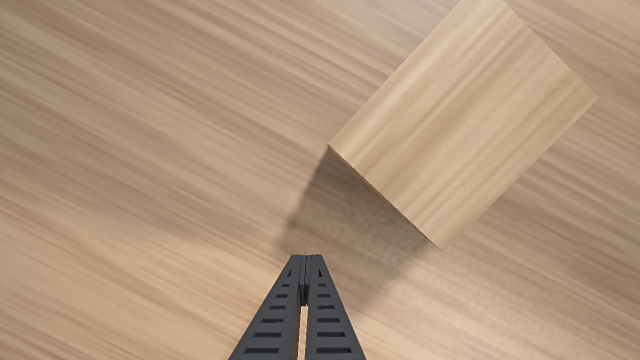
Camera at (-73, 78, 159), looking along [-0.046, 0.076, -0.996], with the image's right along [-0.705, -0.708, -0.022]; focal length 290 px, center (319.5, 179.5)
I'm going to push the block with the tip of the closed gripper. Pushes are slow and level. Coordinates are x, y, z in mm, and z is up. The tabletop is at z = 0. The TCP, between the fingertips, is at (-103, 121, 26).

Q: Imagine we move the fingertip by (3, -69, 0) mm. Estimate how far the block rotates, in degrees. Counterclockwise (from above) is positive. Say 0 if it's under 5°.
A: 0

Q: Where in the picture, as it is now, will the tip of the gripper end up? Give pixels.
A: (410, 158)

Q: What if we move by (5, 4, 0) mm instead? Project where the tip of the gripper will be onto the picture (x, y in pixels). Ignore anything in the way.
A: (293, 264)

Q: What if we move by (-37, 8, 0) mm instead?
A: (349, 331)
